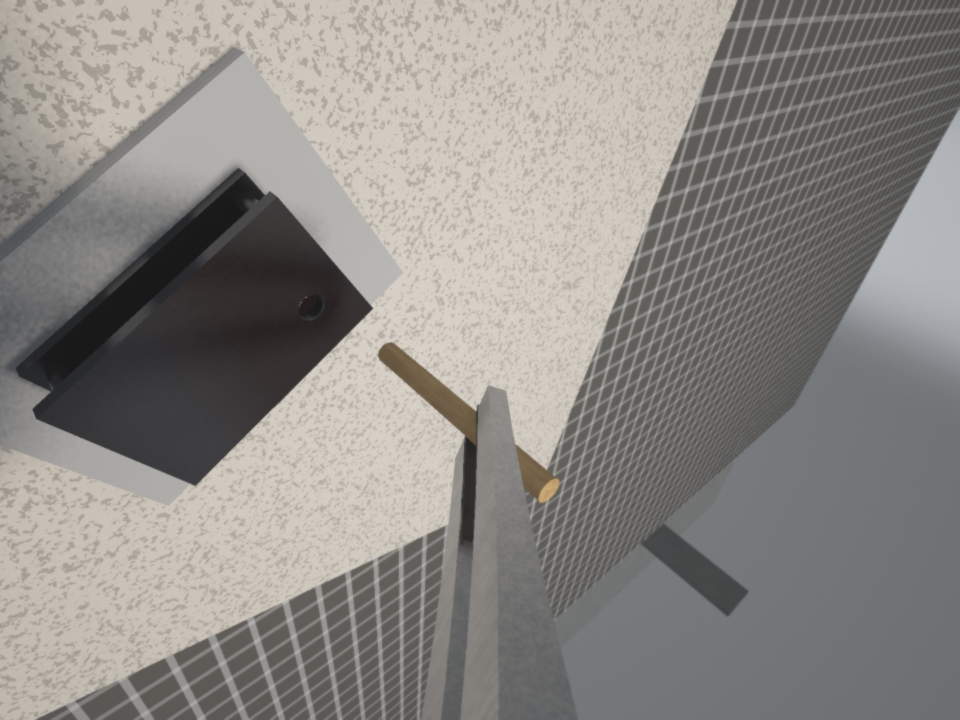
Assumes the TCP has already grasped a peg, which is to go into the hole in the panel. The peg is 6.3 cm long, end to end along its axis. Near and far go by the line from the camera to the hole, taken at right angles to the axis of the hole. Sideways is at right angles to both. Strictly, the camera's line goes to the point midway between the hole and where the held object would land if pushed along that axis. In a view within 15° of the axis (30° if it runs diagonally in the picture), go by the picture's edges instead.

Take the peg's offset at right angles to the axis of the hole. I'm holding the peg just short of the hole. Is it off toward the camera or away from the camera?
It's off away from the camera.
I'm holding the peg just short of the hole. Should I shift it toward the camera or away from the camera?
I should shift it toward the camera.
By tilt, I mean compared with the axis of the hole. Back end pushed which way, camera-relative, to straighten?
Away from the camera.
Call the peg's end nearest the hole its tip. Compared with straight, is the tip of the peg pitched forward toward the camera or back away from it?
The tip is pitched back away from the camera.
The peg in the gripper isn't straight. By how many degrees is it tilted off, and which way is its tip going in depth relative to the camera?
3°, tip away from the camera
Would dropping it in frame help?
Yes
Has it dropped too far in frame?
No
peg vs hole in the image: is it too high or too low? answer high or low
high
